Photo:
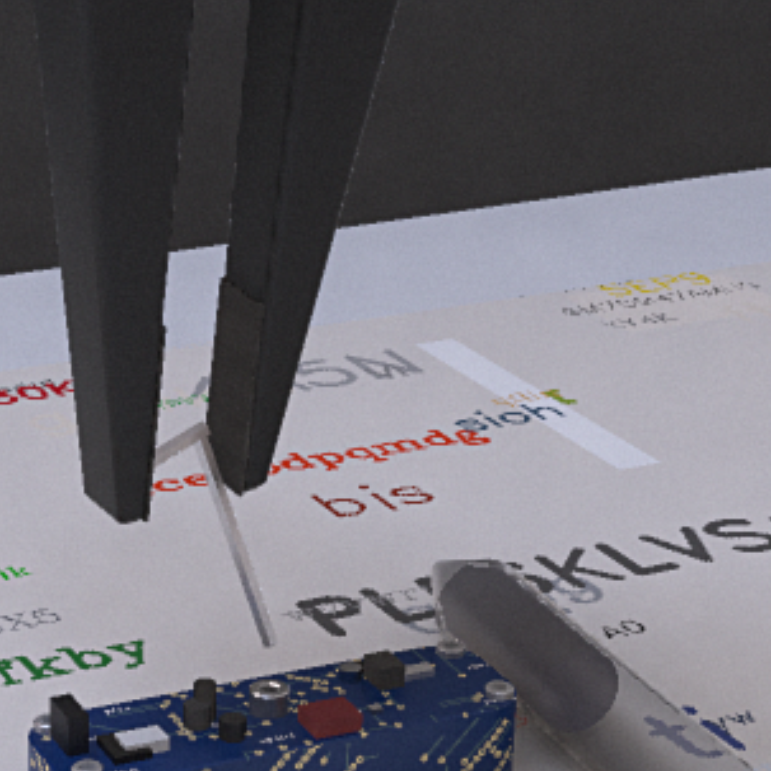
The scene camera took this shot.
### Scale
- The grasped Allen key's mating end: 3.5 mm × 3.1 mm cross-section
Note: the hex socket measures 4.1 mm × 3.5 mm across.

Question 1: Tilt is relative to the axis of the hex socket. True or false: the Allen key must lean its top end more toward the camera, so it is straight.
False

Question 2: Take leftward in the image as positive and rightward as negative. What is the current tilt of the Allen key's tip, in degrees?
-18°

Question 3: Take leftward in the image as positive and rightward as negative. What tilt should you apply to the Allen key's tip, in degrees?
18°
